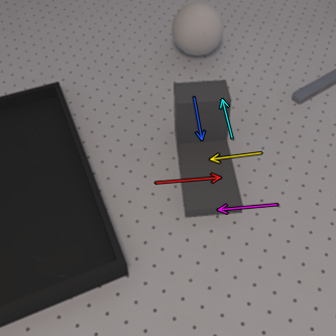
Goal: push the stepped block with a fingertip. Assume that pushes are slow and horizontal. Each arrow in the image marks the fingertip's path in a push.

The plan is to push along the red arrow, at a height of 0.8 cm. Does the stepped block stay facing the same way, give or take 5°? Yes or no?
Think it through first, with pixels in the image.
The push goes from [155, 182] to [220, 177].
In the image, it goes mostly right.
The center of mass is at [202, 134]. Projected to the push's height, it's at [202, 145].
The push's line passes below the center of mass.
Pushing right, below the center of mass, turns it counterclockwise.
Answer: No
